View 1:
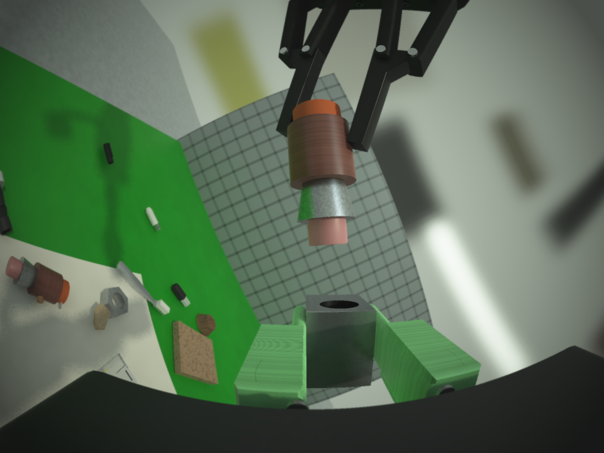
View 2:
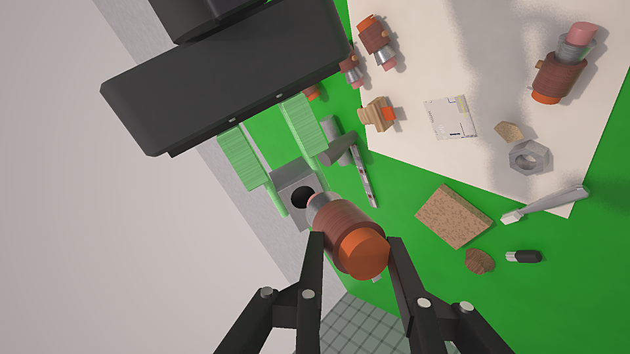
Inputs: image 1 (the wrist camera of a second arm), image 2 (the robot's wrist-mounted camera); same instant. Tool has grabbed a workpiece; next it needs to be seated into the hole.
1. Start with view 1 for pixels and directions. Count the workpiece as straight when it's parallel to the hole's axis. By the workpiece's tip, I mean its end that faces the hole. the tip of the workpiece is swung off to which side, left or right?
right

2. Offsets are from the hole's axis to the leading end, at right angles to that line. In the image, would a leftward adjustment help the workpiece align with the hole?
No

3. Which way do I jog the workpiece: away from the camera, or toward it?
away

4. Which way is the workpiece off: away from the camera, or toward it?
toward

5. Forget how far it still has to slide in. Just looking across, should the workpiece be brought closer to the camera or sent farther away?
farther away
